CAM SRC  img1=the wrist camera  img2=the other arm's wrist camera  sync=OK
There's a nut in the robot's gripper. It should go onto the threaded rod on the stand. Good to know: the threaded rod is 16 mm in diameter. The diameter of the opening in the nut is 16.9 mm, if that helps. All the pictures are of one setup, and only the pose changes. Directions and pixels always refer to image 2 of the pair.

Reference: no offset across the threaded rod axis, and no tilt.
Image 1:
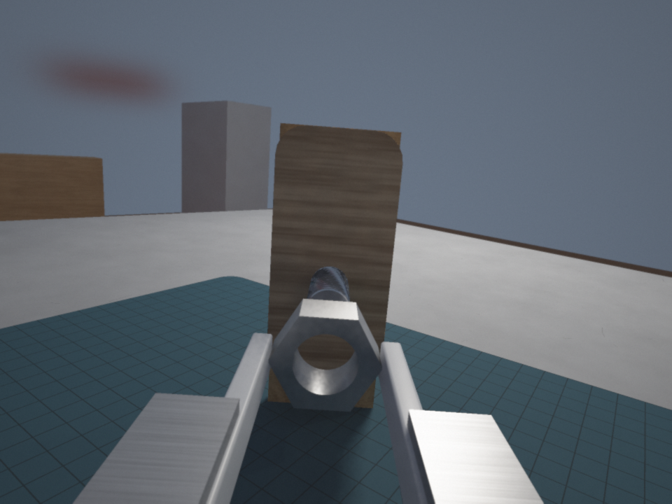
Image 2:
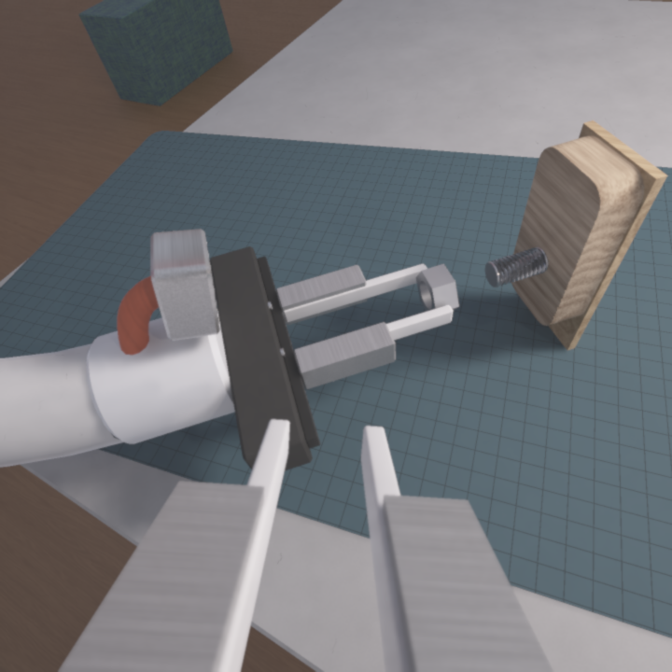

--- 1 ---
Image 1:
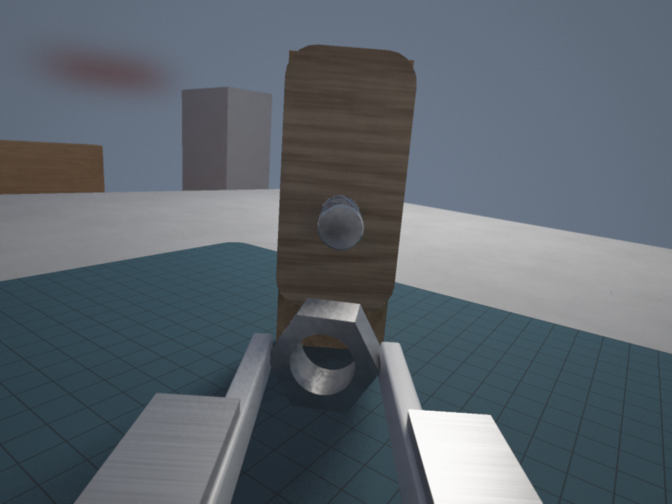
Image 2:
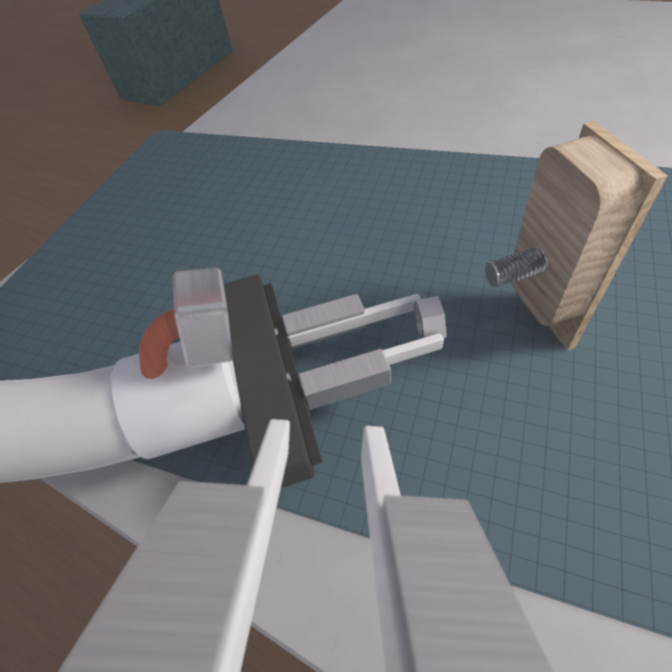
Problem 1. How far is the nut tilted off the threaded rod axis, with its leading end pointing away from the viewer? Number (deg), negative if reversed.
-5
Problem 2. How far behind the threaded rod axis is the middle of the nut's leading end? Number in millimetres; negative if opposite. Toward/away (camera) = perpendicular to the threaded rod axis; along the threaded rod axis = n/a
23.2
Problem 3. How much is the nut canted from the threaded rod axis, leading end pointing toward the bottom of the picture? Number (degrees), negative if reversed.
7
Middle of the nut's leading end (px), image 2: (440, 318)
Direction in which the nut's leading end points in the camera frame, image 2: [0.98, -0.18, -0.01]

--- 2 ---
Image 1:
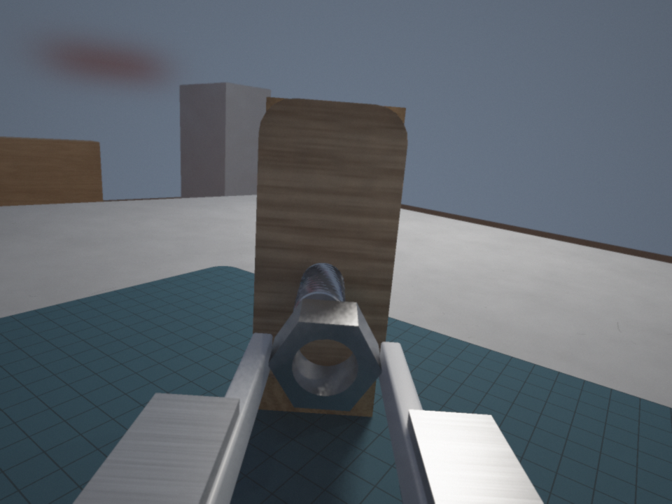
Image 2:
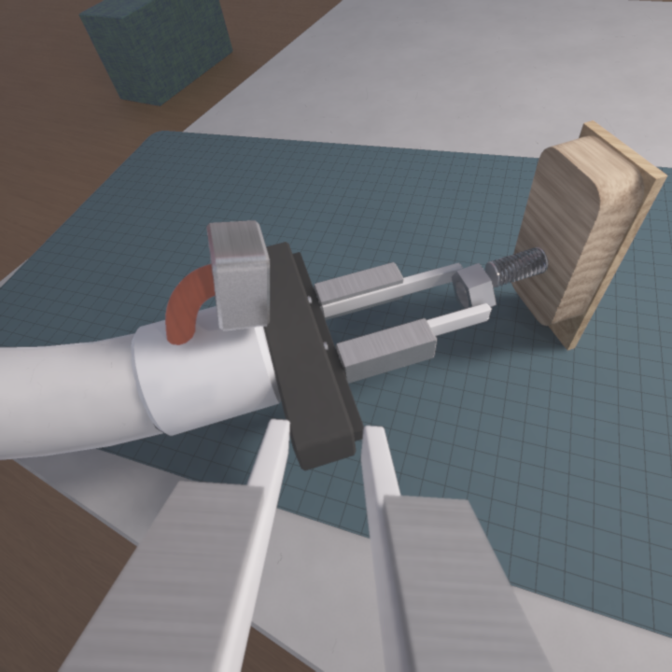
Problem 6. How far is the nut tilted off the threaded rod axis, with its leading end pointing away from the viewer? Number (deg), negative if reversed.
-4
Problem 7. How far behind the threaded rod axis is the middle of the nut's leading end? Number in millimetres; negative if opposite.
2.3
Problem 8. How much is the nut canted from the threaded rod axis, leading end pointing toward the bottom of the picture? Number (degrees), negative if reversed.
-3
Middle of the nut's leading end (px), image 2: (483, 286)
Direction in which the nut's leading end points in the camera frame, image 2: [0.94, -0.34, 0.01]

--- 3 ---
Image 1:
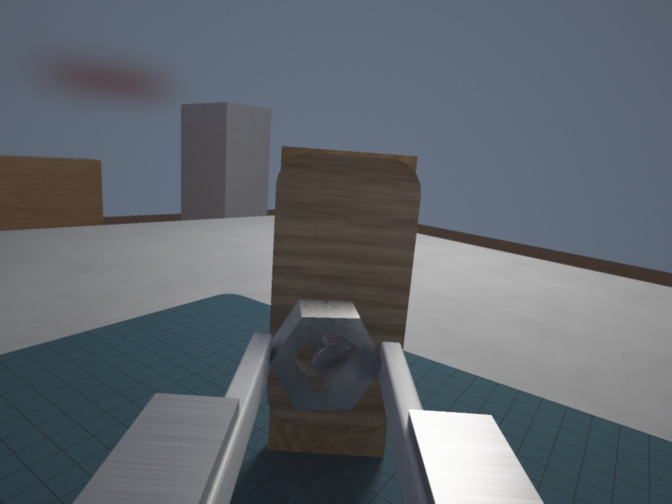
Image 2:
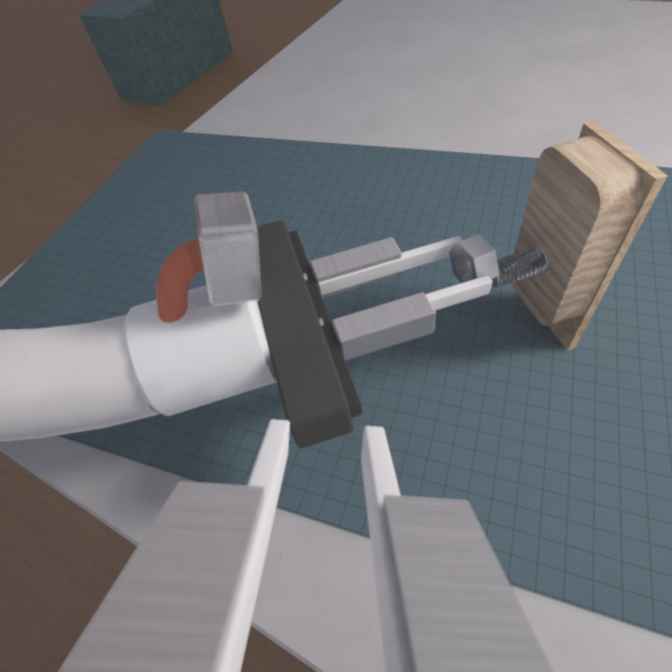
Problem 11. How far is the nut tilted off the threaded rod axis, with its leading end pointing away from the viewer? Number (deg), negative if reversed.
5
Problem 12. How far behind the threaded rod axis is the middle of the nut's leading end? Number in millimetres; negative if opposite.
-4.3
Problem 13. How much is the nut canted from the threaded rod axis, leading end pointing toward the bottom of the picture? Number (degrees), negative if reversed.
-5
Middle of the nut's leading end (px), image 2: (483, 258)
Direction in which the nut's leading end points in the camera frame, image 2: [0.91, -0.38, 0.16]
